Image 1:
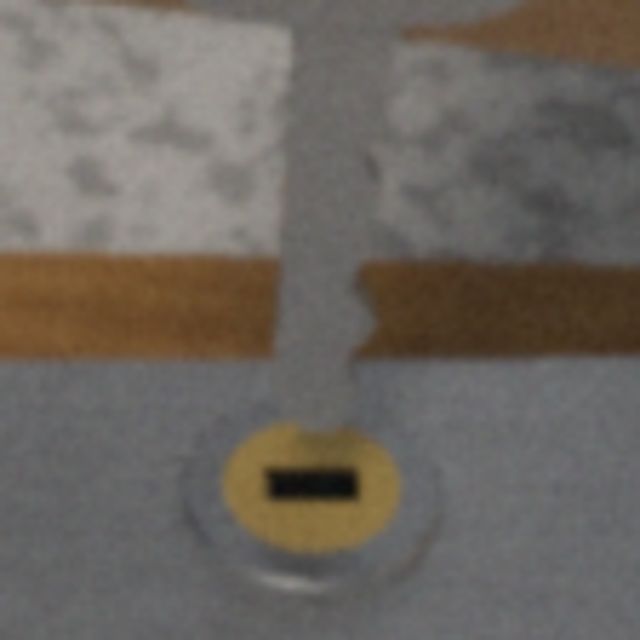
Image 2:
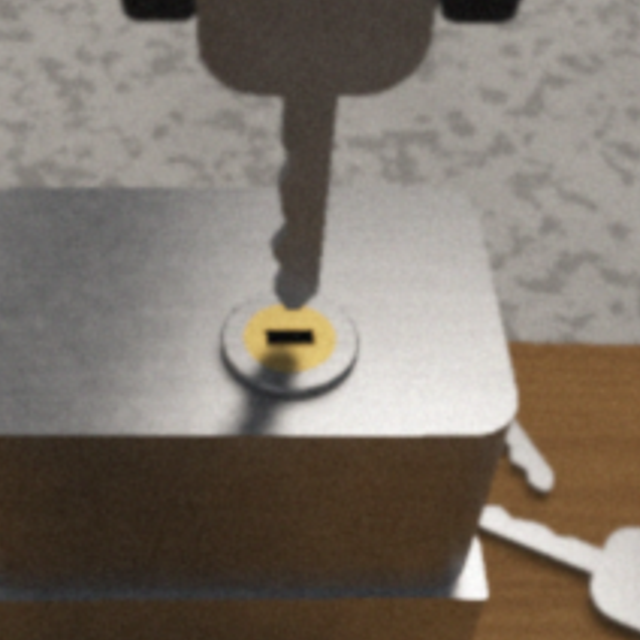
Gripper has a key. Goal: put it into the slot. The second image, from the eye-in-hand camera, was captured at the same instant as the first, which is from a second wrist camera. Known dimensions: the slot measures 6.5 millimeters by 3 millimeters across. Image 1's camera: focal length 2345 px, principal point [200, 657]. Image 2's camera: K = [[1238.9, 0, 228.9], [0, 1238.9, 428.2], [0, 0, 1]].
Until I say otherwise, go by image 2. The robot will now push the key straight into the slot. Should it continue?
Yes. It's lined up and straight, so guide it straight in.
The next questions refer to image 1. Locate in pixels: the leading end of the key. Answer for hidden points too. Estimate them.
[318, 418]
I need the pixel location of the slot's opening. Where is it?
[311, 484]
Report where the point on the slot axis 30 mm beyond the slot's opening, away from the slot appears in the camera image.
[338, 130]
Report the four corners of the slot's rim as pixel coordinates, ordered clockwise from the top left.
[263, 468], [357, 468], [360, 501], [265, 501]
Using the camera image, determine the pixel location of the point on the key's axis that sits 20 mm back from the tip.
[336, 179]
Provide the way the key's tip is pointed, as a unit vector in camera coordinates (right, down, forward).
[-0.02, 0.63, 0.78]
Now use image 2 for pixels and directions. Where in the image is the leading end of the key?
[291, 302]
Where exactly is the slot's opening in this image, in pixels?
[289, 337]
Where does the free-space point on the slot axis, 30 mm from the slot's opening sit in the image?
[304, 152]
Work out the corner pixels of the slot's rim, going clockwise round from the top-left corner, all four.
[264, 329], [314, 329], [315, 346], [265, 346]
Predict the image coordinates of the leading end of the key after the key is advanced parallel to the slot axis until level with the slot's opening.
[289, 337]
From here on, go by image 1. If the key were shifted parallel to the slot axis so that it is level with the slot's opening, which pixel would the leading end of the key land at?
[313, 485]
